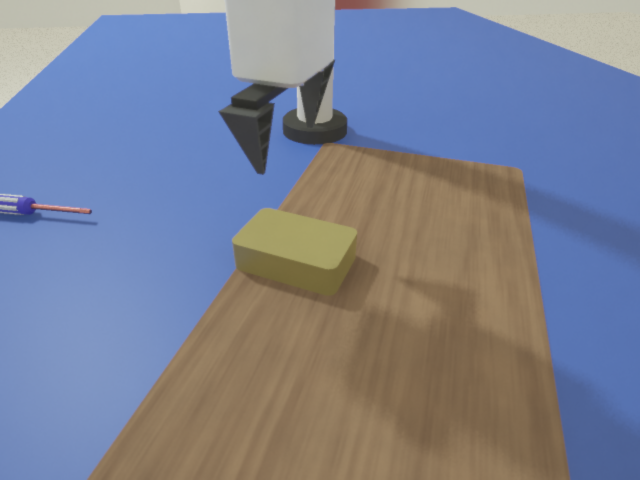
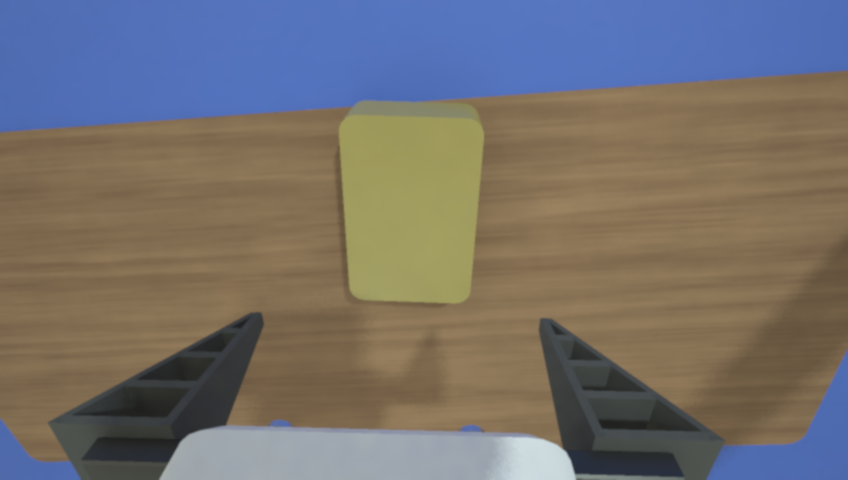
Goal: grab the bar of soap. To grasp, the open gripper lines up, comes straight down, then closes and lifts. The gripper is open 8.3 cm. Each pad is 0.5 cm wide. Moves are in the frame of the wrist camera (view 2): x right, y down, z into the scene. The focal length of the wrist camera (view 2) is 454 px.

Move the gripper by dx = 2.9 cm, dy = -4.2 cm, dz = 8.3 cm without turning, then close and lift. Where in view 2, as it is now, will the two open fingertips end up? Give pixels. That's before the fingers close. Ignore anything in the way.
(382, 202) and (555, 205)

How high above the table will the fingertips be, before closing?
1.2 cm

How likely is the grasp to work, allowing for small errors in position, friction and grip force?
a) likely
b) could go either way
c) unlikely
c

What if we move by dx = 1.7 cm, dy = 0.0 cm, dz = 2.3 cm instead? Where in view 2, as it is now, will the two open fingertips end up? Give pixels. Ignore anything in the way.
(334, 306) and (571, 311)

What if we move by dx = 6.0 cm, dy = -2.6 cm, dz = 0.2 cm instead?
(461, 230) and (737, 235)
